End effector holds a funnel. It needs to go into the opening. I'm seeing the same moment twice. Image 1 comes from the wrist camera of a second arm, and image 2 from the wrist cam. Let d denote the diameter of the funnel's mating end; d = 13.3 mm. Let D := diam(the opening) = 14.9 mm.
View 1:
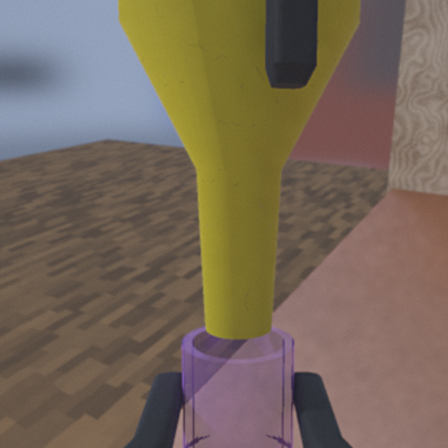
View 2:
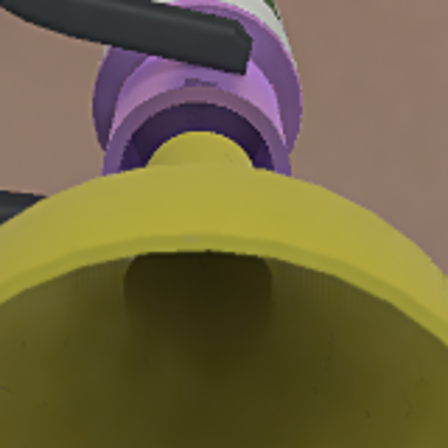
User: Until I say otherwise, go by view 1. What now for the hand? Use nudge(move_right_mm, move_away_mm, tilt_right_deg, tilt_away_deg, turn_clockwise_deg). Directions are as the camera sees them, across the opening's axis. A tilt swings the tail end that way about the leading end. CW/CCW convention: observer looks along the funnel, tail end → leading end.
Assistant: nudge(0.0, -0.3, 0, 0, 0)
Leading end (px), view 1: [238, 327]
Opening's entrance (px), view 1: [238, 340]
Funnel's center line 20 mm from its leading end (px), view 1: [239, 204]
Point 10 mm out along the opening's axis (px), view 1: [238, 279]
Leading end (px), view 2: [199, 186]
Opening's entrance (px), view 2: [196, 177]
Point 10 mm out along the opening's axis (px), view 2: [196, 215]
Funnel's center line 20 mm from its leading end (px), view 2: [198, 272]
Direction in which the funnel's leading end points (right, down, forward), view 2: [-0.01, -0.16, 0.99]
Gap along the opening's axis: 2 mm
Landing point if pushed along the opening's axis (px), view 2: [199, 178]
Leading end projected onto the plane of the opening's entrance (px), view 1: [238, 339]
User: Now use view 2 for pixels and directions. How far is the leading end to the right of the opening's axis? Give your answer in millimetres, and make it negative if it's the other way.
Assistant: 0
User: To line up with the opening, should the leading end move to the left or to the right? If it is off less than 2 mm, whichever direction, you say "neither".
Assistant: neither
